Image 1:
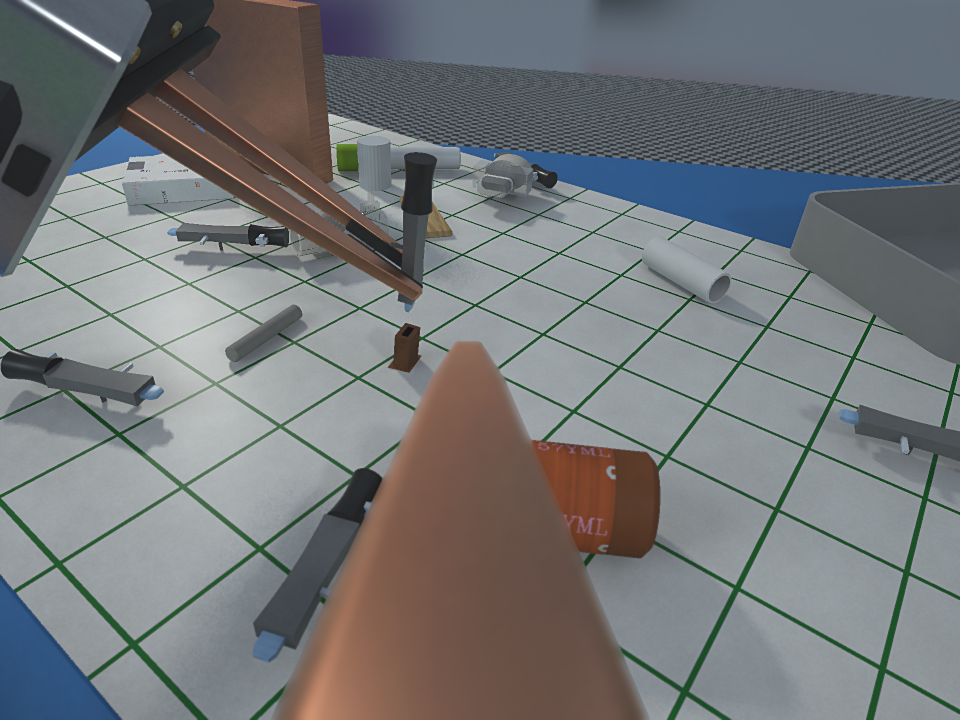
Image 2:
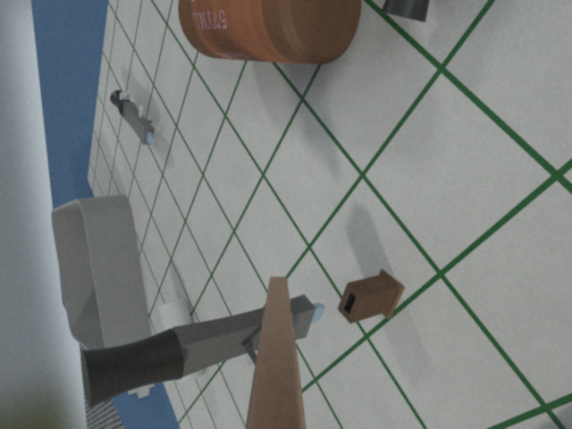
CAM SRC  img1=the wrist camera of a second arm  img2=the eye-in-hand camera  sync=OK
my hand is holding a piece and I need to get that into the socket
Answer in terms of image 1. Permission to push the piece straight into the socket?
Yes. It's lined up and straight, so slide it straight in.
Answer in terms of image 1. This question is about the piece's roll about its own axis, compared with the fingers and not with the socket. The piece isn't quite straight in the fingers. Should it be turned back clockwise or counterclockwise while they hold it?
It should be turned back counterclockwise, 21 degrees.
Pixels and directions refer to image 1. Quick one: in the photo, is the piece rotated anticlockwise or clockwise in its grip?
It's rotated clockwise in its grip.
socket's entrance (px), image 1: [407, 331]
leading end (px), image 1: [409, 309]
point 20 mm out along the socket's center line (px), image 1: [411, 285]
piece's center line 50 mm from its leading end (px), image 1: [419, 177]
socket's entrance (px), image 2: [349, 303]
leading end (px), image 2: [322, 311]
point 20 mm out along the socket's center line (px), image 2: [289, 320]
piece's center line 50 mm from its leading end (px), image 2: [122, 368]
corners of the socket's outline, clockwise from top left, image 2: [349, 291], [355, 297], [348, 314], [343, 308]
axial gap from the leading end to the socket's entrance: 9.8 mm
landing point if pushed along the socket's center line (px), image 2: [349, 303]
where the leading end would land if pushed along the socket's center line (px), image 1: [407, 331]
